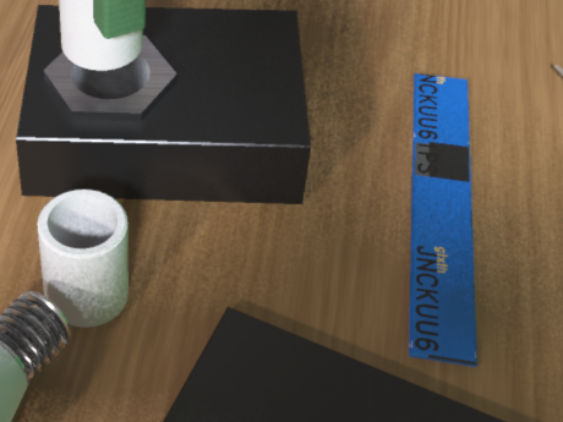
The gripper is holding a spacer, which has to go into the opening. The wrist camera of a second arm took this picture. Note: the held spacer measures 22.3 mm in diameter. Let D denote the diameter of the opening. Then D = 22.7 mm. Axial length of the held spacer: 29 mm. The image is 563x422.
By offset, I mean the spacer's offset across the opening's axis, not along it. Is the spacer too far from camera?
No

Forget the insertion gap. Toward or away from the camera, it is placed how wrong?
Too much toward the camera

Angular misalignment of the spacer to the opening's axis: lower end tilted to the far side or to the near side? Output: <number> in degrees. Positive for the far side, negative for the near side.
+2

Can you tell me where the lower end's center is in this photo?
(102, 42)

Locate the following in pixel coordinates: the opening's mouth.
(110, 72)

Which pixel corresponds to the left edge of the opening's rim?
(70, 73)

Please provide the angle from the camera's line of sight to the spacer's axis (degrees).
48°

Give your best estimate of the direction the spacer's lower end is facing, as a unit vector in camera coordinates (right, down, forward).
[0.01, 0.71, 0.71]

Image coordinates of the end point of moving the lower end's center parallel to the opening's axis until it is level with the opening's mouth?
(103, 79)
